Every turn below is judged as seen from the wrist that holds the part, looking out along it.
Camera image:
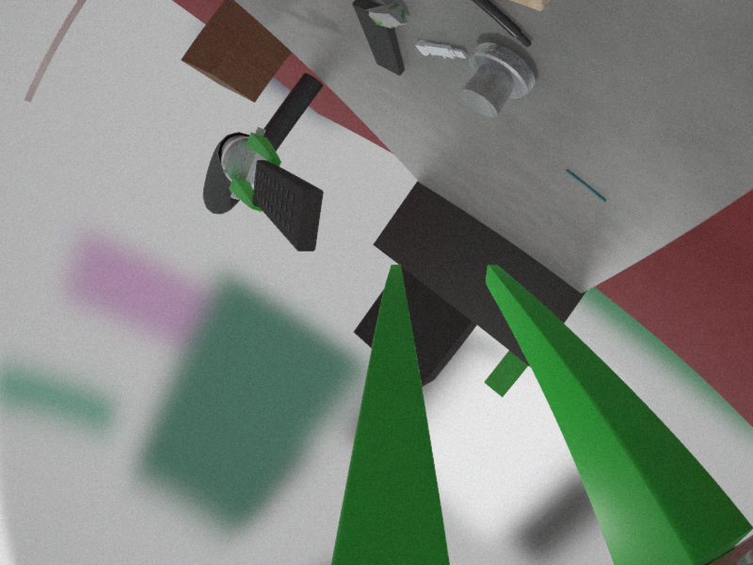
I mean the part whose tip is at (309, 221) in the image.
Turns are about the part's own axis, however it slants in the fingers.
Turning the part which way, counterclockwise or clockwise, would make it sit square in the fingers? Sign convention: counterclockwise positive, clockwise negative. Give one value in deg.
15

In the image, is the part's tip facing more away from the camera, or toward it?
Toward

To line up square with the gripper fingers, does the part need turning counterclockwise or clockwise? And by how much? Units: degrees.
Counterclockwise, 15 degrees
